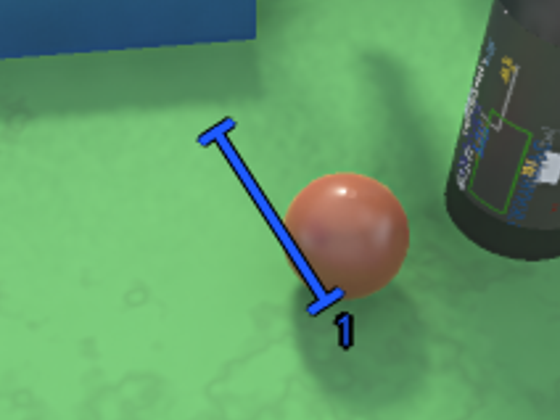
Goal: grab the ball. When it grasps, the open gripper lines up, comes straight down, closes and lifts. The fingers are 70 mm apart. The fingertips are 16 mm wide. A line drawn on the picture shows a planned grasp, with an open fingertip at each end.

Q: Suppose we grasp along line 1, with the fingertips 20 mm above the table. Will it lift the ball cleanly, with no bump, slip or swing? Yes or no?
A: No
